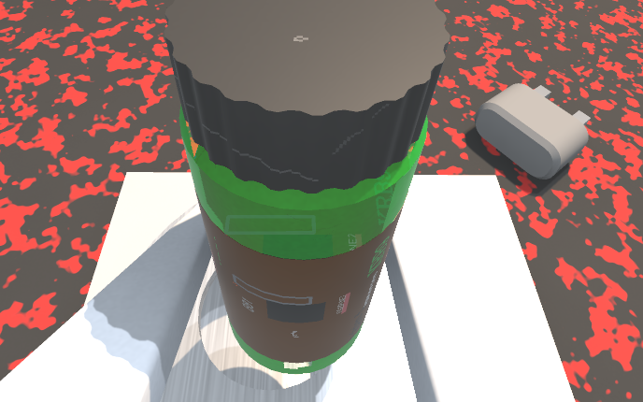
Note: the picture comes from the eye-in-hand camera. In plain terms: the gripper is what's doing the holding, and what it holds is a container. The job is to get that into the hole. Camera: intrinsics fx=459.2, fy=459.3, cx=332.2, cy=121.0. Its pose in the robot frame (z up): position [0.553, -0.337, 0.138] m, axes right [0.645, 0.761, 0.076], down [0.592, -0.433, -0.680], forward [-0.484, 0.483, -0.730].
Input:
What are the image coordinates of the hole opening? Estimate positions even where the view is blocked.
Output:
[274, 306]

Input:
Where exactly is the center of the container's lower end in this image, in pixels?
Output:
[297, 301]

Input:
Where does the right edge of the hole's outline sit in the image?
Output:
[347, 303]

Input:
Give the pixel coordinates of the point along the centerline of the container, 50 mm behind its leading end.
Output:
[303, 175]

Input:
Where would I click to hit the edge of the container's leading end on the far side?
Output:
[296, 247]

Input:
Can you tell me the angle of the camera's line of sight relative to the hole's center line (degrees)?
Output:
21.1 degrees

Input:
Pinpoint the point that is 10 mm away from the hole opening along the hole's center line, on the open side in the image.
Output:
[273, 291]

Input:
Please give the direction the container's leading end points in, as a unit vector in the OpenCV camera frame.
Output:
[-0.07, 0.68, 0.73]

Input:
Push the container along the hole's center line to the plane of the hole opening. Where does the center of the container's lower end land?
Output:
[296, 324]

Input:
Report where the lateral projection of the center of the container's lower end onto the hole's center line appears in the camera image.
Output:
[273, 282]

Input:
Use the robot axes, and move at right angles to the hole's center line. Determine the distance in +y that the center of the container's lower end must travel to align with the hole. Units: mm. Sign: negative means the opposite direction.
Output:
-1.7

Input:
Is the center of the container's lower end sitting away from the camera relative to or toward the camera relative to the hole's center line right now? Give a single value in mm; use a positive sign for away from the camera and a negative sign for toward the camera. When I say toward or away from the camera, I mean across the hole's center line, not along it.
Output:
-4.9

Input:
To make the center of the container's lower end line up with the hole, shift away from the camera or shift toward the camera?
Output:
away

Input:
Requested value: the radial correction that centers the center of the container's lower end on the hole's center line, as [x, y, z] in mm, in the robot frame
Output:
[-7.4, -1.7, 0.0]

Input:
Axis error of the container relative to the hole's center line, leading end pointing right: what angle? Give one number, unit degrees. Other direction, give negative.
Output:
0.2

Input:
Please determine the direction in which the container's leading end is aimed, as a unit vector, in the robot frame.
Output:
[0.00, 0.00, -1.00]

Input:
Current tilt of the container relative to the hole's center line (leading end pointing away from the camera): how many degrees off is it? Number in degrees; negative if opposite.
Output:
0.1

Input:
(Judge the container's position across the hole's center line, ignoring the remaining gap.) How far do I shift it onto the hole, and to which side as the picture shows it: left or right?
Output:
5.8 mm to the left

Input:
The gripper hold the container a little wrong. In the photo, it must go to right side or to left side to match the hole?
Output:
Left side
